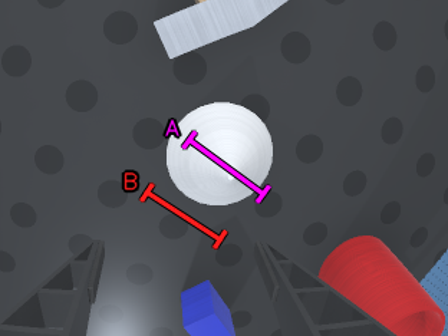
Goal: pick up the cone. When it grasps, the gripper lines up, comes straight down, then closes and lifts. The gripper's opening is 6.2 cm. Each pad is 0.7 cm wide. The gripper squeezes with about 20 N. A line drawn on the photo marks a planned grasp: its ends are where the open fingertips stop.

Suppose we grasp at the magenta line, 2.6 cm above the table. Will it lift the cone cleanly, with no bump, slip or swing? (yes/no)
no
